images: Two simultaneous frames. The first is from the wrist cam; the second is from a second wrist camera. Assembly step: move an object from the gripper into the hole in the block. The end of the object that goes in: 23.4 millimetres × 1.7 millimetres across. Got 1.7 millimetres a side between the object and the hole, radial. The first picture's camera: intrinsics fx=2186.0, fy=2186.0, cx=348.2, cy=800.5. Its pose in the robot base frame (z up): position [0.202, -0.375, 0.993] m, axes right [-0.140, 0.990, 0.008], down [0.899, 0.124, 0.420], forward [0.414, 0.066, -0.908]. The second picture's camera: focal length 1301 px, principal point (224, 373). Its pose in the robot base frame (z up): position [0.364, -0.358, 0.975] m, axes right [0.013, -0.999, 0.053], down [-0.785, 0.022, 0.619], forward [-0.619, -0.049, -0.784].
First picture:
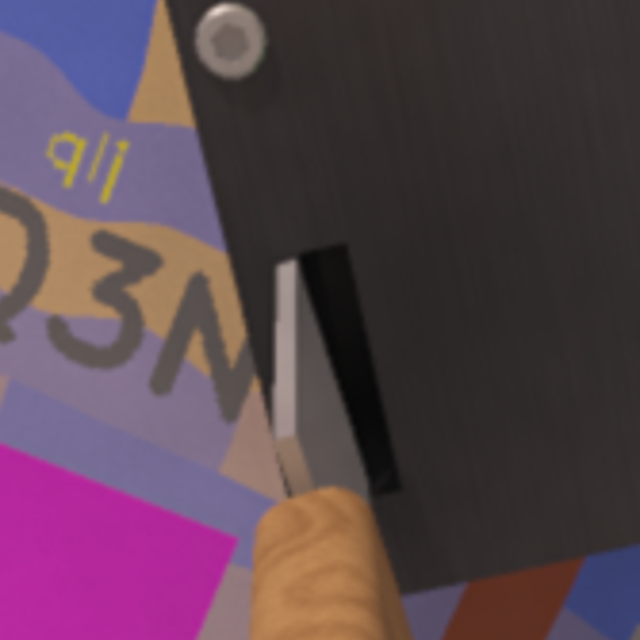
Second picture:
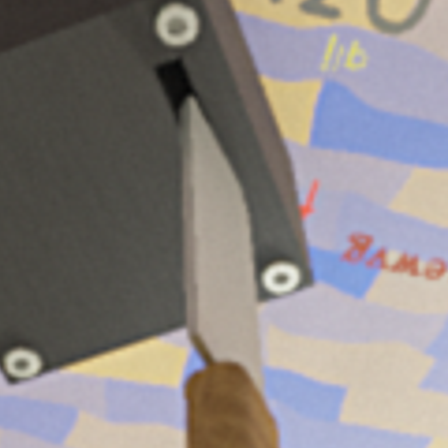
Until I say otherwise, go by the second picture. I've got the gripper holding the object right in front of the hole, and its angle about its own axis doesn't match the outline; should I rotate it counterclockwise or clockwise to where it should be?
Rotate it 5° clockwise.
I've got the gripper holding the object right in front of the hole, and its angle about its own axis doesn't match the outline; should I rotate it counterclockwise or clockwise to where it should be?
Rotate it 5° clockwise.
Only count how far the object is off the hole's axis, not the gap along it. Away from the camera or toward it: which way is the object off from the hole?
away
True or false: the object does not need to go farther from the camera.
True
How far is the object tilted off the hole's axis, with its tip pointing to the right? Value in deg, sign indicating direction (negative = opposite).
1
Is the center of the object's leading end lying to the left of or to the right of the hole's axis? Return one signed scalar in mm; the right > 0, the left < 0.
3.1
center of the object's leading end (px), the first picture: (322, 357)
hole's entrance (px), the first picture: (351, 374)
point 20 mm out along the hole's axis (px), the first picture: (353, 425)
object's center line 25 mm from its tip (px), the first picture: (326, 420)
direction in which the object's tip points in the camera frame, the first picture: [-0.02, -0.42, 0.91]
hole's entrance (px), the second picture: (195, 127)
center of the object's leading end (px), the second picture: (214, 142)
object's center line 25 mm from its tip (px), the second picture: (219, 216)
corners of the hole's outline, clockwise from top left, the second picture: (153, 66), (181, 56), (234, 184), (208, 194)
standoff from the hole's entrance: 1.9 mm
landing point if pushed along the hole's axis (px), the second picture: (213, 137)
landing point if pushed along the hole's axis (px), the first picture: (322, 352)
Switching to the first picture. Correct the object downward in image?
Yes
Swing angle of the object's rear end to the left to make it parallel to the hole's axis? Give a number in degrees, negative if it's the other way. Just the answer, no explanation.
1
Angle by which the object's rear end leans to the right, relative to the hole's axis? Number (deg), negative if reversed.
1
